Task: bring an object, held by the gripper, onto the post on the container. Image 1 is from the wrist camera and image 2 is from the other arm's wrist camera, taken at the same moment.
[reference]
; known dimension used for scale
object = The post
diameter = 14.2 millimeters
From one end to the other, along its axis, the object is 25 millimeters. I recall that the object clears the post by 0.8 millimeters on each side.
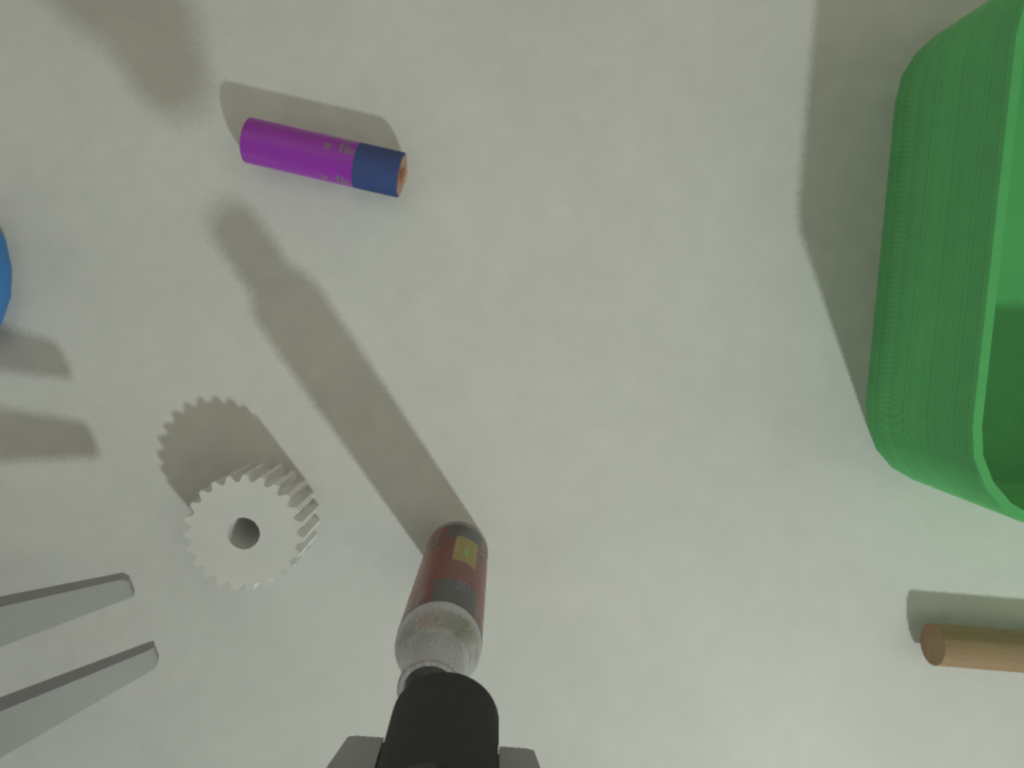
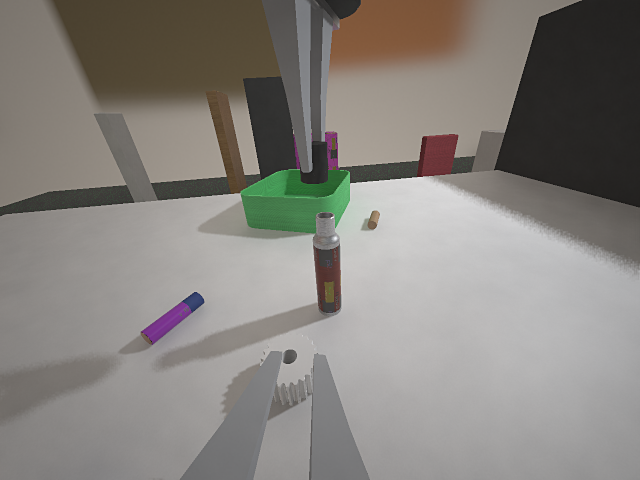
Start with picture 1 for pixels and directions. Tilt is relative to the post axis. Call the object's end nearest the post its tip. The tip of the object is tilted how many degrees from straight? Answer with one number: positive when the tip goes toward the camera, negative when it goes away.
+2.0°
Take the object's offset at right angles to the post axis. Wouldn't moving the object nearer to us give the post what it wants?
No
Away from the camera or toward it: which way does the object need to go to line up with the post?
away
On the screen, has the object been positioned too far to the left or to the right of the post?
It has been positioned too far to the right.
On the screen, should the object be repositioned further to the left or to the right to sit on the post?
It should be repositioned further to the left.
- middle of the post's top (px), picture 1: (429, 691)
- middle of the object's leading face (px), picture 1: (445, 721)
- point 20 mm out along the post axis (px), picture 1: (418, 747)
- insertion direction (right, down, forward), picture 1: [-0.02, -0.09, 1.00]
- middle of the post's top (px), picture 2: (324, 215)
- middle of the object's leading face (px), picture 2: (314, 180)
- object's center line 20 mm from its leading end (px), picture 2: (313, 150)
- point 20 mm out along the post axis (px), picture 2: (323, 188)
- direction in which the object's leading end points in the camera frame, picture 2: [0.02, 0.88, 0.48]
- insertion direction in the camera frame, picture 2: [0.05, 0.88, 0.47]
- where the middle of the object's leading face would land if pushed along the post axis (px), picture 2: (316, 212)
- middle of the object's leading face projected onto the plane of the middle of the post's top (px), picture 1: (454, 656)
